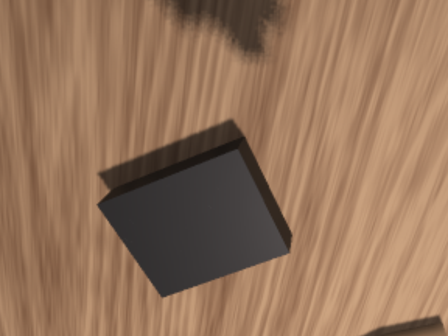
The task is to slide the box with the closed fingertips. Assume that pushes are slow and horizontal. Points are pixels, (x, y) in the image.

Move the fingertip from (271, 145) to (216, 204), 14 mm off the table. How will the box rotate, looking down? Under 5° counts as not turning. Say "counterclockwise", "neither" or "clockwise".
neither
